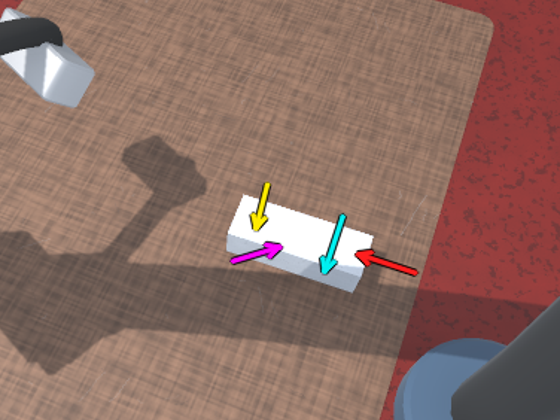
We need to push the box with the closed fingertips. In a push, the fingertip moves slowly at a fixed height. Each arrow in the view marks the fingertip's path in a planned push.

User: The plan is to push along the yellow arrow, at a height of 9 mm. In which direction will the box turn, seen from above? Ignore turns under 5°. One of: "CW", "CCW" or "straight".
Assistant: CCW
